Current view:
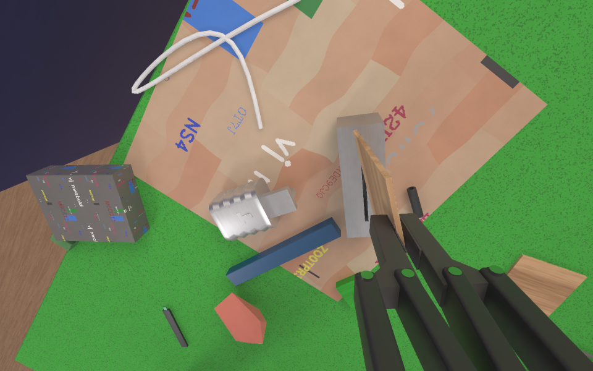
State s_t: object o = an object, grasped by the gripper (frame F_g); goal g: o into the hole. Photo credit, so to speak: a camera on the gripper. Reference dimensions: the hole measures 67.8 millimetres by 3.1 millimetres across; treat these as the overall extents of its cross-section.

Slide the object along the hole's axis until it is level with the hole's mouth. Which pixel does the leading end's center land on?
(362, 162)

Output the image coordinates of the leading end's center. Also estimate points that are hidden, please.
(365, 173)

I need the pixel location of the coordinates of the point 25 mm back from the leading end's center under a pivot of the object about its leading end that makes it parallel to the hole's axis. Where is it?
(368, 187)

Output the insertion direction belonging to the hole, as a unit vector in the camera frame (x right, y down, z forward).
[0.13, -0.41, 0.90]

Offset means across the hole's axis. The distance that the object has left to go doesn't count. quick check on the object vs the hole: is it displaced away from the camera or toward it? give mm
toward the camera, 21 mm

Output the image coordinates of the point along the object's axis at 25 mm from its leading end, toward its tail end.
(373, 188)

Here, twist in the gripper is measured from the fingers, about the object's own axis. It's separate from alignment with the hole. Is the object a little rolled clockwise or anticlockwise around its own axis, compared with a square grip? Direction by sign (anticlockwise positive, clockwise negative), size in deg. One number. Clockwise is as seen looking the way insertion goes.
15

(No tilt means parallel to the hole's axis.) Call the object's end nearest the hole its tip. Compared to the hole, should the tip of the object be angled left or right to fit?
Right.

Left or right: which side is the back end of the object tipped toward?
Right

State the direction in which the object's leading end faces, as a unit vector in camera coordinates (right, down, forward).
[0.00, -0.42, 0.91]

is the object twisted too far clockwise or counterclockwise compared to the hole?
counterclockwise

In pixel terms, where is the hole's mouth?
(364, 185)

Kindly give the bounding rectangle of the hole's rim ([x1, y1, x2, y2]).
[359, 146, 368, 221]

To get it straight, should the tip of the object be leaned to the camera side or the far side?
Lean it 2° to the far side.

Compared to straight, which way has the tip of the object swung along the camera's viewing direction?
Toward the camera

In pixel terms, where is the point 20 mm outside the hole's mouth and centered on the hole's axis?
(366, 196)

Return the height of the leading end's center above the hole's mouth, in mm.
25
